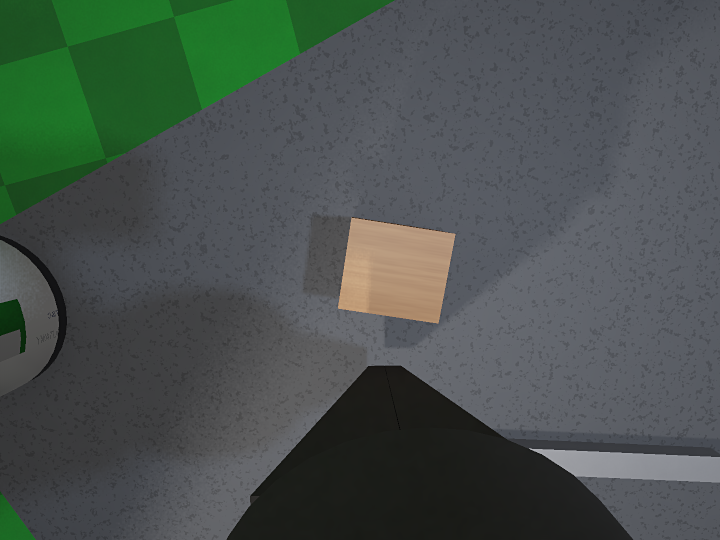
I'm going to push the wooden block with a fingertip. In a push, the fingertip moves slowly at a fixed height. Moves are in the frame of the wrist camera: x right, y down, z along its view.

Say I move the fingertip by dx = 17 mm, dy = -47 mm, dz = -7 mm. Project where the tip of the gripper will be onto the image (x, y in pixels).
(429, 269)

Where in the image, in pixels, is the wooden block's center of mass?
(392, 266)

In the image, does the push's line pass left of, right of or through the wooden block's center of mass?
Right of it

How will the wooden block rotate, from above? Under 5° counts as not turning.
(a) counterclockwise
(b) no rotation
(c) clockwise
a

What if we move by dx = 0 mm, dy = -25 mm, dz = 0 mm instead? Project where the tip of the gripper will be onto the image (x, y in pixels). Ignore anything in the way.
(384, 322)

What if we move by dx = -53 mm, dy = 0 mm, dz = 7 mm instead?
(260, 377)
